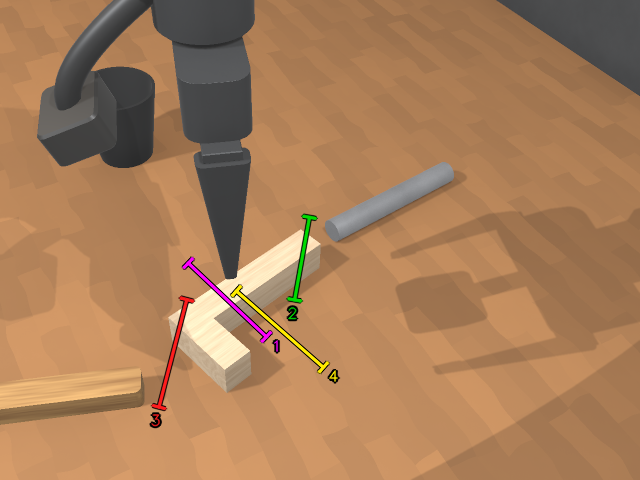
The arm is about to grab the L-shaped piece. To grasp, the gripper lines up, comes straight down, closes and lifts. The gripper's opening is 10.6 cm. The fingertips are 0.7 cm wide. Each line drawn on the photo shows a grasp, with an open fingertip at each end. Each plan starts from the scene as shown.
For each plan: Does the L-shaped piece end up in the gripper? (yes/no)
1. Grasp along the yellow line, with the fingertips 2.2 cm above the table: no
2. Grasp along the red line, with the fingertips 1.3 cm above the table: no
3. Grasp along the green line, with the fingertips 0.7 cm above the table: no
